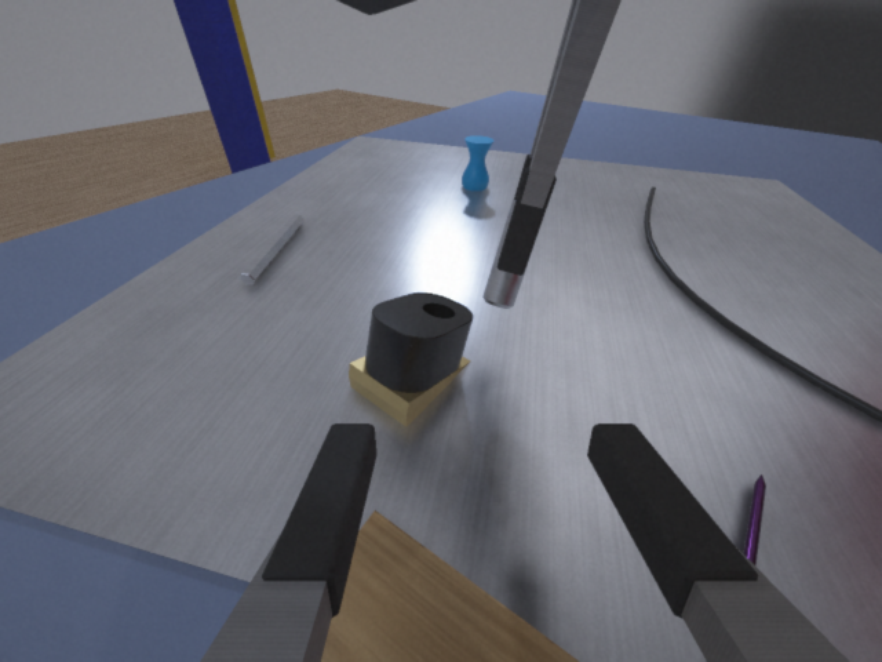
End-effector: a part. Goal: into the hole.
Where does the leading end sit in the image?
(496, 304)
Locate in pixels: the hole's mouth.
(439, 310)
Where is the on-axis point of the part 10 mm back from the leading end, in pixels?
(505, 278)
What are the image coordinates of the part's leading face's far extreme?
(496, 303)
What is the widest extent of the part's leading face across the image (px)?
25
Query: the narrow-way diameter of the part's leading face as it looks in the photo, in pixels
4
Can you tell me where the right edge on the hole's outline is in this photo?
(455, 315)
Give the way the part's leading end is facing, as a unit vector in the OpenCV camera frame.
[-0.27, 0.93, 0.26]
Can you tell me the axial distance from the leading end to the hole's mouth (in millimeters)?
5
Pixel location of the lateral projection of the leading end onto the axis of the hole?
(442, 297)
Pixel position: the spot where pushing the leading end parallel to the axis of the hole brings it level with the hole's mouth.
(493, 317)
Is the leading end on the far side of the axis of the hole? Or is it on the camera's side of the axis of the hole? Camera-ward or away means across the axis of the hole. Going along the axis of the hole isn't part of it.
far side
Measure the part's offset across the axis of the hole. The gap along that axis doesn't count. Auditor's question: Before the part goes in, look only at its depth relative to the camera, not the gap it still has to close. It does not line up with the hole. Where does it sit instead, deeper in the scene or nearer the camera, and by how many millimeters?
Deeper in the scene, 7 mm
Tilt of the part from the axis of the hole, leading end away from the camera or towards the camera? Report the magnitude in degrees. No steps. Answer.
13° towards
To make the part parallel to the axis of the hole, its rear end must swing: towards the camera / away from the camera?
towards
